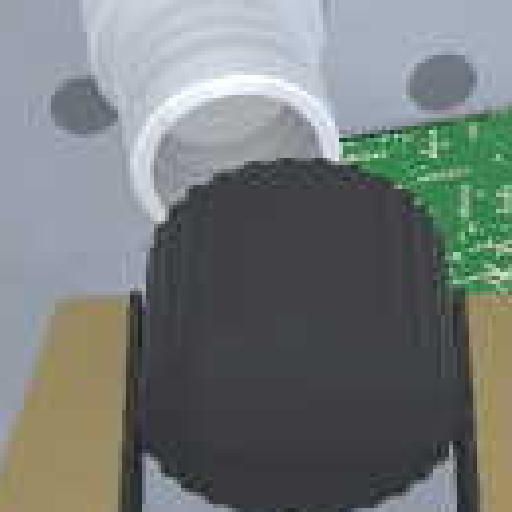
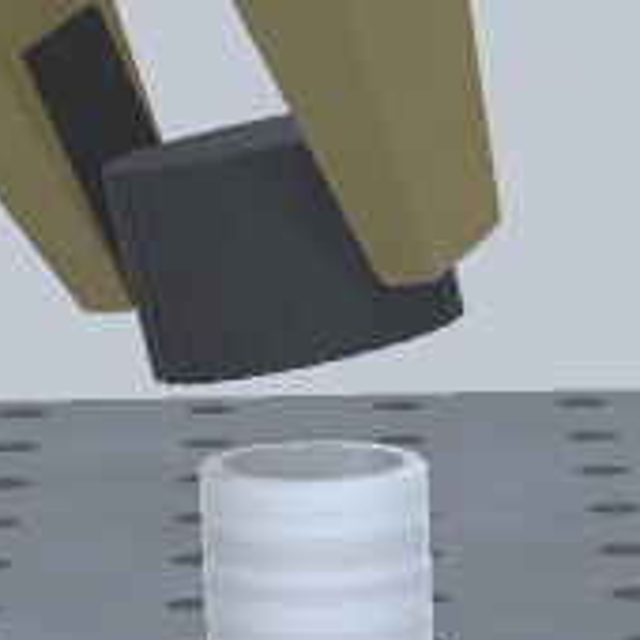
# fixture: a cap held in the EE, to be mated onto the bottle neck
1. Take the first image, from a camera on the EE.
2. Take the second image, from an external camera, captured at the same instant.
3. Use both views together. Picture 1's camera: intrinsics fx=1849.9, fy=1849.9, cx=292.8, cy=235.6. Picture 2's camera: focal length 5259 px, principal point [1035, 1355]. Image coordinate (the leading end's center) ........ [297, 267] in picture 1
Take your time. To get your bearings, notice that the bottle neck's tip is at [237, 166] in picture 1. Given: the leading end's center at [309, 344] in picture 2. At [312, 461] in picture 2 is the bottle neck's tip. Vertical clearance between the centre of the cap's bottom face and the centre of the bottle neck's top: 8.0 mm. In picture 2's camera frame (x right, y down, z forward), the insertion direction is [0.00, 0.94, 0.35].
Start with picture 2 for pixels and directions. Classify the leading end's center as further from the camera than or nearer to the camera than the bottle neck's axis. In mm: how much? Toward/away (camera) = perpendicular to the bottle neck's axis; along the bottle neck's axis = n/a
nearer, 3.9 mm
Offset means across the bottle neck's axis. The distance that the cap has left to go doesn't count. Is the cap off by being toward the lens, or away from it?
Toward the lens, 3.9 mm.
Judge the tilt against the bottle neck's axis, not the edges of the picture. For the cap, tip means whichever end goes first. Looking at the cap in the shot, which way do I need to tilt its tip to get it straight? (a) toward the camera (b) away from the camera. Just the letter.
b
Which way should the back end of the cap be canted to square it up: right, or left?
It should be canted right.
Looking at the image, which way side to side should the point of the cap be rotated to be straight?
Left
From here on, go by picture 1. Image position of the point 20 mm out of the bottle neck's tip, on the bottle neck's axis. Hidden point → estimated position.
[285, 362]
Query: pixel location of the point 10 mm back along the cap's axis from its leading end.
[298, 383]
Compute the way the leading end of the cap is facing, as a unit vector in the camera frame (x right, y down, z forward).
[-0.01, -0.71, 0.71]
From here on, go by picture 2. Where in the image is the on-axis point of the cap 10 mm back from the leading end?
[271, 185]
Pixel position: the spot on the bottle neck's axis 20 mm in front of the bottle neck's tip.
[298, 141]
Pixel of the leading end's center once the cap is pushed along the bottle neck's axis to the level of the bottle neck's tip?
[315, 473]
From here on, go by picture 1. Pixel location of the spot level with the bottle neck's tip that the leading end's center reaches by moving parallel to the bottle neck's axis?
[277, 194]
